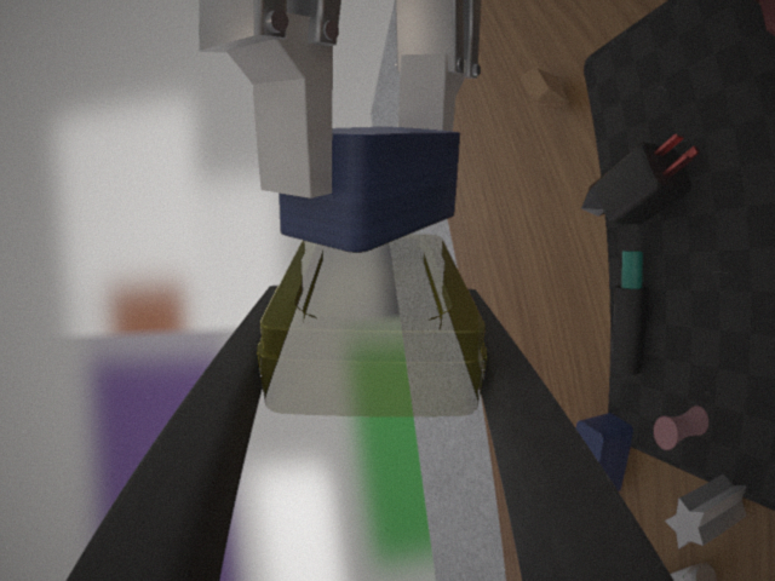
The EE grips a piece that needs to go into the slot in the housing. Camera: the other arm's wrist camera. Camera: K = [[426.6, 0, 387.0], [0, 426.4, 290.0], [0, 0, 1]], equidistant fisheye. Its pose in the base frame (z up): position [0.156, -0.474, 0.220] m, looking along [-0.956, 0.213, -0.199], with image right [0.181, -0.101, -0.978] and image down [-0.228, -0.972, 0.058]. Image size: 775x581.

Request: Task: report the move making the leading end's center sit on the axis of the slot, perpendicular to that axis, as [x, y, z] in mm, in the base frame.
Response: [4.6, -3.5, 1.3]
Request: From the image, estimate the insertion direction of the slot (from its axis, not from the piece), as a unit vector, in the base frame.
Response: [-0.60, -0.80, 0.00]
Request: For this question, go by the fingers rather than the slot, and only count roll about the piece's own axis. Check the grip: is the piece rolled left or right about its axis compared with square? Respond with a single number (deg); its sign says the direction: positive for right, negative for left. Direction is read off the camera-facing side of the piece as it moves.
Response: 0
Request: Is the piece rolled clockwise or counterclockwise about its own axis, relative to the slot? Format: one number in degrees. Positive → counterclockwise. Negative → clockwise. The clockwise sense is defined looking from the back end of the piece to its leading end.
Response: -36
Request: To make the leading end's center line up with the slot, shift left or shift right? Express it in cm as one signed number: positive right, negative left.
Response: -0.02
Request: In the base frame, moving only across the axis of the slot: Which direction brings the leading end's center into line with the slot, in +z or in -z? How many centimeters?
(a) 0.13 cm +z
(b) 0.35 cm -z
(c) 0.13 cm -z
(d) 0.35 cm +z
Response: a
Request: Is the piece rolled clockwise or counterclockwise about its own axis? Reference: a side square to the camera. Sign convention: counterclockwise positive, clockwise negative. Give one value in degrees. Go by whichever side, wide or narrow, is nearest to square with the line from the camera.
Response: -35
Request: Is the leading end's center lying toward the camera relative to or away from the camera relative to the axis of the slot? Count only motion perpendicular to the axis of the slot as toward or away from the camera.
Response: away
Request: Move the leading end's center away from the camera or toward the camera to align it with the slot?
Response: toward
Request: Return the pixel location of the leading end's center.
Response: (375, 222)
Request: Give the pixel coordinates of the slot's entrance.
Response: (373, 268)
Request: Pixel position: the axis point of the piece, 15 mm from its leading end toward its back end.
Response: (376, 174)
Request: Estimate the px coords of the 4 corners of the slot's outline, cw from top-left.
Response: (324, 238), (422, 240), (447, 314), (298, 312)
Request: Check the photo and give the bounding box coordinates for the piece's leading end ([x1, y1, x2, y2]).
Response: [273, 201, 458, 255]
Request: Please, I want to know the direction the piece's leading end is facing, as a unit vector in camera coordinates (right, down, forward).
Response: [-0.03, 0.91, 0.40]
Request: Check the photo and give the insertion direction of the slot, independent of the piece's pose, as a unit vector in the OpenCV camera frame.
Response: [-0.03, 0.91, 0.40]
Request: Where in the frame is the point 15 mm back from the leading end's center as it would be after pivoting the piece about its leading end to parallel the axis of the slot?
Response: (376, 174)
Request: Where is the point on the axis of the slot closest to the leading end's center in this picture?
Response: (374, 227)
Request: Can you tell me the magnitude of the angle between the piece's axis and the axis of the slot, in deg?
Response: 0
